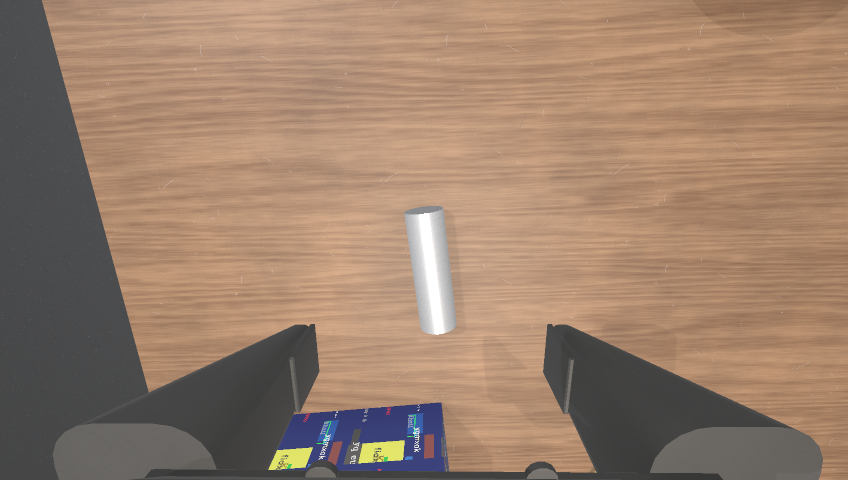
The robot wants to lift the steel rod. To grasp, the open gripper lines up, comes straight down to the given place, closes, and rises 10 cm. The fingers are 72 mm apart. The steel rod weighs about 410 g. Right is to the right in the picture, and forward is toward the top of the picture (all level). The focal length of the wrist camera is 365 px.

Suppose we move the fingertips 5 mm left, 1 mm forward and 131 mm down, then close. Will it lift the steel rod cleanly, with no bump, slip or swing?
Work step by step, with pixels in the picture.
Open fingertips: (368, 238) and (477, 238)
Their height above the table: 30 mm
Way in: clear.
Between the pads: nothing. They close 2 mm short of it.
Answer: No.

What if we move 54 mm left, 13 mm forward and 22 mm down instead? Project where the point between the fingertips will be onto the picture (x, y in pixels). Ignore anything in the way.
(284, 283)

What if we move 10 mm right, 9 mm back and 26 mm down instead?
(455, 331)

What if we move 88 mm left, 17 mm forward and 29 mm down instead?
(202, 265)

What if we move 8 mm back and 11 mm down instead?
(430, 350)

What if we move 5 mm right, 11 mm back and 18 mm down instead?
(443, 347)

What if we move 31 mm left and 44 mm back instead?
(342, 459)

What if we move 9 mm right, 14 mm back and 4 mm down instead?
(457, 377)
